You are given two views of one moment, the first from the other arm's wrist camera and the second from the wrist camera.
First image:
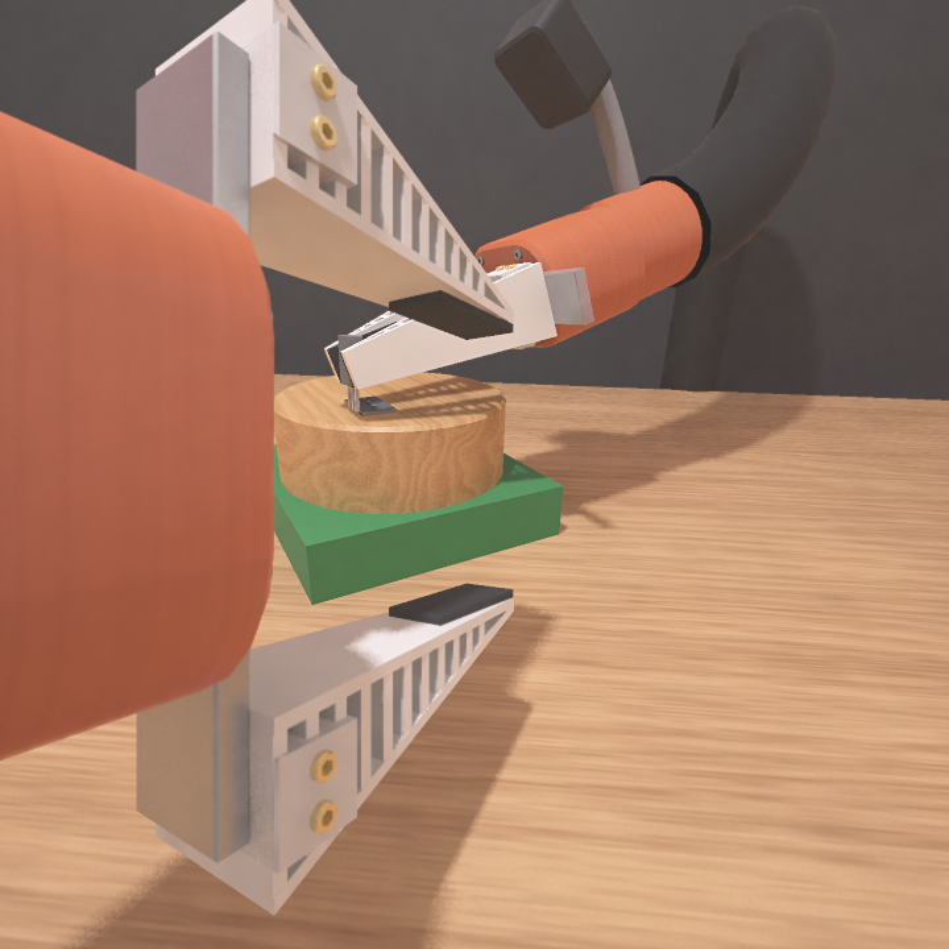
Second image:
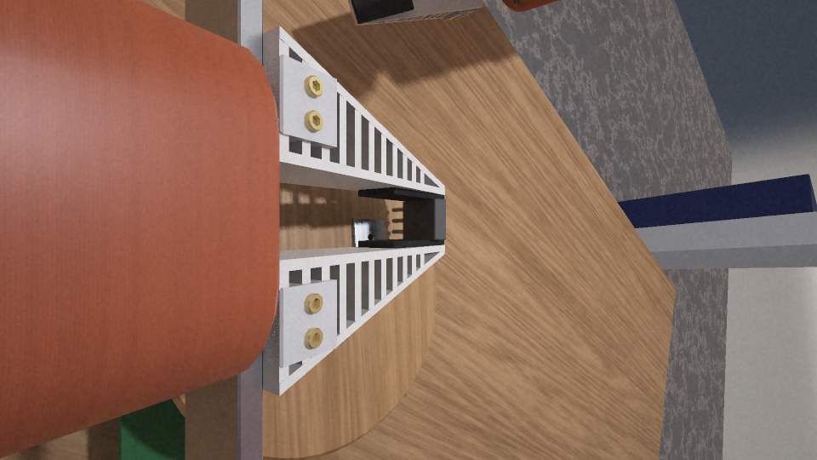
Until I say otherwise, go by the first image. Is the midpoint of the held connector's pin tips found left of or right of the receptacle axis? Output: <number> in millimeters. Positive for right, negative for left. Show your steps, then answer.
Tip at (354, 409), receptacle at (369, 403)
Gap along the axis ≈ 1.4 mm
Pushed straight in, it lands at (354, 413)
Its miss has a component of 15.9 px left
Scale that way ≈ 2.15 px/mm
Offset = 15.9 / 2.15 = 7.4 mm
So: -7.4

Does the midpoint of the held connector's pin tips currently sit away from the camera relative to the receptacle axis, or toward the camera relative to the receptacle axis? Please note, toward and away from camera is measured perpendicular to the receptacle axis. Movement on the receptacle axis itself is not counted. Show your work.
The first image: tip at (354, 409), receptacle at (369, 403)
The second image: tip at (393, 220), receptacle at (371, 248)
Let g be the gap along the axis, d the offset away from the first image's camera, and s the offset to the right in the first image
s ≈ -7.4 mm
In the first image it looks -2.6 mm out along the axis: 0.97 g + 0.25 d = -2.6
In the second image it looks -11.8 mm across the axis (down is positive): 0.93 d - 0.38 s = -11.8
Solving: g = 1.4 mm, d = -15.7 mm
So: toward

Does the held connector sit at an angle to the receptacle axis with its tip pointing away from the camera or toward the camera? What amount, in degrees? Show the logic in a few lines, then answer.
If it were straight, the held connector would be seen about 75° from end-on
It's seen about 81° from end-on
Its rear end leans 81 - 75 = 6° away from the camera, so its tip points toward the camera
So: toward, 6°

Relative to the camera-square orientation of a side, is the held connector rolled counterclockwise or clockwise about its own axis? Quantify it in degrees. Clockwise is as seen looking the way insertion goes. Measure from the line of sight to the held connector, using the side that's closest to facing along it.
counterclockwise, 18°
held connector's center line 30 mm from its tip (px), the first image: (350, 342)
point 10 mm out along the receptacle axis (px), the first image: (368, 383)
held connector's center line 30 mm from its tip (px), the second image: (435, 219)
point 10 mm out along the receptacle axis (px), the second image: (384, 247)
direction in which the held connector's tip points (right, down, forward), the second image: [-0.62, 0.00, 0.79]
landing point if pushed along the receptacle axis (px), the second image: (391, 221)

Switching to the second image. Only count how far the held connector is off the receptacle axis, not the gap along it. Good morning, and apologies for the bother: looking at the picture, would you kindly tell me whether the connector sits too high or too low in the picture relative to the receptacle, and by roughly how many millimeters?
Too high, by 11.0 mm

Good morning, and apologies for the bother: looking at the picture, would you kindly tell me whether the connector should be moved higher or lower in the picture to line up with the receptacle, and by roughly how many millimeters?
Lower, by 11.0 mm
